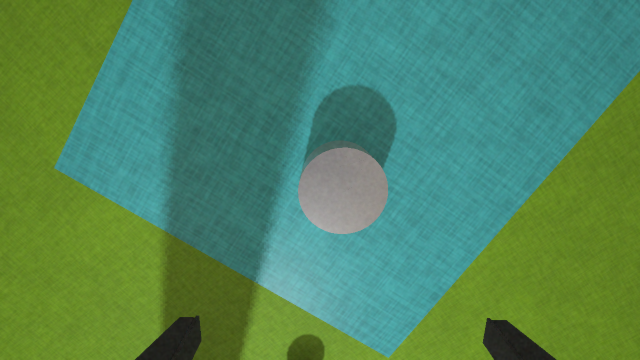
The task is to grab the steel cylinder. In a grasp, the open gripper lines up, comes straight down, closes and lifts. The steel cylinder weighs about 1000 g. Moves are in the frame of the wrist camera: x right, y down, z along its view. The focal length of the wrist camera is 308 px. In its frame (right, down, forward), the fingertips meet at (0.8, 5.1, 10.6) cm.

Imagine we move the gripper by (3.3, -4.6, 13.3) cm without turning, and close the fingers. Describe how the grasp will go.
A finger hits the steel cylinder on the way in.

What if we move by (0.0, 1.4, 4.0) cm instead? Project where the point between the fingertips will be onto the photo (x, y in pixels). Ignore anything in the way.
(336, 317)
